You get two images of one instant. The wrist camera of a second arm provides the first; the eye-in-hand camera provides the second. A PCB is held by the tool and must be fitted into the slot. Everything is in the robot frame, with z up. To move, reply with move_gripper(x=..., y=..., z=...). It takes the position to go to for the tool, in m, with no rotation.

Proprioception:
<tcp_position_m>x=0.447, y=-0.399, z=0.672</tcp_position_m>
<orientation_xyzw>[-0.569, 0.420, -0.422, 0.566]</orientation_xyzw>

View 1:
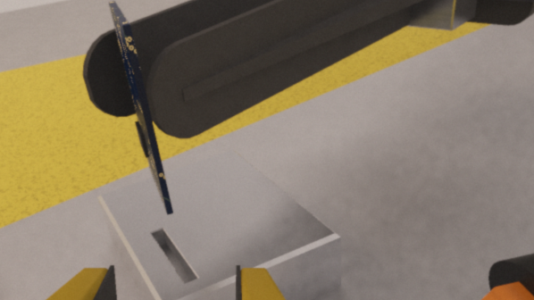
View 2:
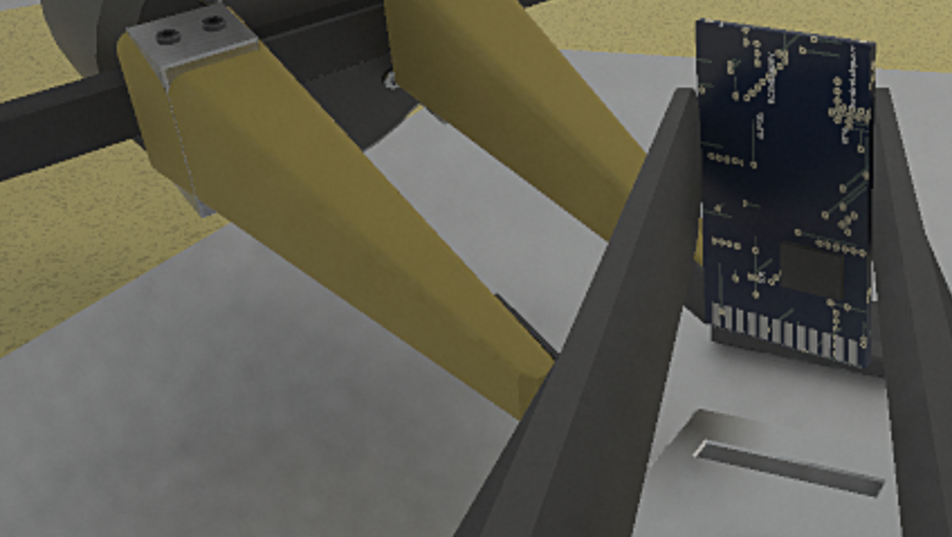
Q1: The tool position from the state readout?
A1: x=0.447, y=-0.399, z=0.672
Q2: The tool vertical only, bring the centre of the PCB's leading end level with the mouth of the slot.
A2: move_gripper(x=0.447, y=-0.399, z=0.651)
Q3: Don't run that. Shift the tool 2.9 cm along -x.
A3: move_gripper(x=0.418, y=-0.399, z=0.672)
